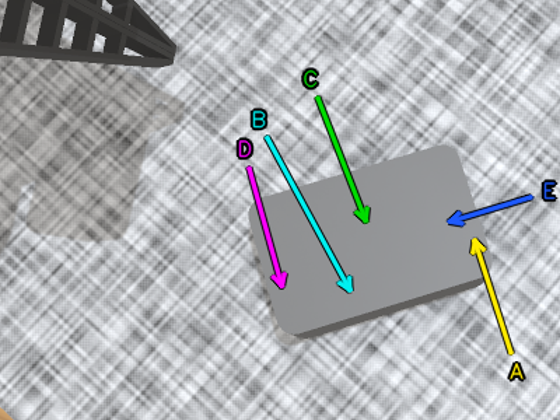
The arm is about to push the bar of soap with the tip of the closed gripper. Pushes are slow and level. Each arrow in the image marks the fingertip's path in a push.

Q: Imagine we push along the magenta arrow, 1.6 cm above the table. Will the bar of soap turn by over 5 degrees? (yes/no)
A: yes

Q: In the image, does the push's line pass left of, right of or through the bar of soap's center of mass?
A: Left of it

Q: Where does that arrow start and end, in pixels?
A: From (249, 168) to (281, 286)
